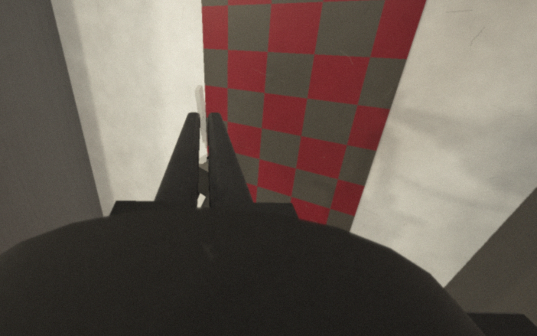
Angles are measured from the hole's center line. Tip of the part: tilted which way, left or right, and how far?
5° to the right

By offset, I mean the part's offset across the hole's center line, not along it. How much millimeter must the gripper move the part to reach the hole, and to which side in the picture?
1 mm to the right

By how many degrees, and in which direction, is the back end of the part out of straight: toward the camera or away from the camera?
7°, toward the camera

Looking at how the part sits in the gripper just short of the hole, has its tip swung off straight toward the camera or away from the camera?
Its tip has swung 7° away from the camera.

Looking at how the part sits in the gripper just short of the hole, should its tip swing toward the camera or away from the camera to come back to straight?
Its tip should swing 7° toward the camera.
